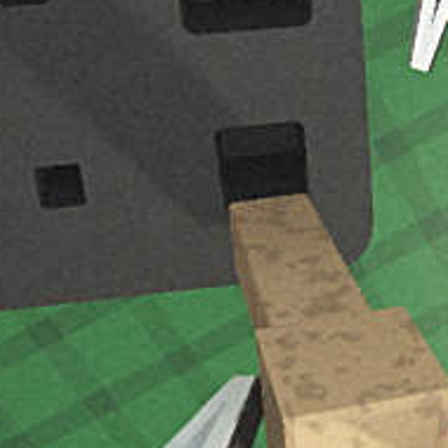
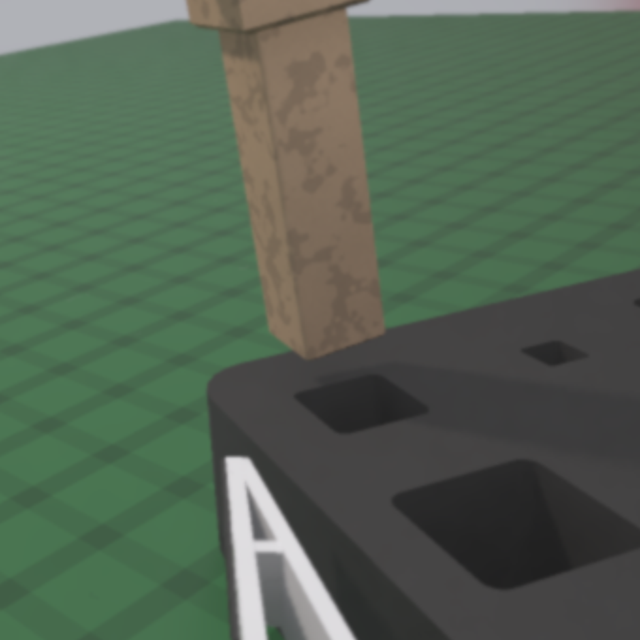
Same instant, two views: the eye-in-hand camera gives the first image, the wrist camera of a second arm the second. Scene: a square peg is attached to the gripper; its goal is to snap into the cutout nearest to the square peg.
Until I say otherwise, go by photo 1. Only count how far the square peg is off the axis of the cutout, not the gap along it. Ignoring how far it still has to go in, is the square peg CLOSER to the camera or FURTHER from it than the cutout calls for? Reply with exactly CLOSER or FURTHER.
FURTHER
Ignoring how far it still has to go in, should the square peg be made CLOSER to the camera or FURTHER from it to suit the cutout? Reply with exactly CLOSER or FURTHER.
CLOSER
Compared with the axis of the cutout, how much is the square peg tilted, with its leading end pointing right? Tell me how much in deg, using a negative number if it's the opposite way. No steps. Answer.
-6
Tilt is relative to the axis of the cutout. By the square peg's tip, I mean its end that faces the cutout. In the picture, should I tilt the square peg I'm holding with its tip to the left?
No
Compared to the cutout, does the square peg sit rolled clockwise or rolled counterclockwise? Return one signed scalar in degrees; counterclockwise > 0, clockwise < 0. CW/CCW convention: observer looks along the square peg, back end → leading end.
-1
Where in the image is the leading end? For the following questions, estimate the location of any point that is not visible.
(271, 233)
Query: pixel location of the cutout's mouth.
(263, 166)
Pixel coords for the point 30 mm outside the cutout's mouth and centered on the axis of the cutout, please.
(271, 227)
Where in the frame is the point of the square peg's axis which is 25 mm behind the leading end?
(295, 291)
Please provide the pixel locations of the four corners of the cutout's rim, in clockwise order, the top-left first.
(213, 128), (303, 120), (310, 202), (224, 211)
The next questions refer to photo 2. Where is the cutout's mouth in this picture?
(359, 402)
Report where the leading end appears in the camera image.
(326, 334)
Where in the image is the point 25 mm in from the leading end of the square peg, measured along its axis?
(306, 196)
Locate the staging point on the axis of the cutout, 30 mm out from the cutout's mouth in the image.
(356, 228)
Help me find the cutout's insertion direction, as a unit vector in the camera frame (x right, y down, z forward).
[0.11, 0.92, 0.36]
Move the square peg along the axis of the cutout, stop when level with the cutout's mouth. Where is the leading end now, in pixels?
(327, 379)
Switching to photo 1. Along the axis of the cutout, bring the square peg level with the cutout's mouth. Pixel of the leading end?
(269, 216)
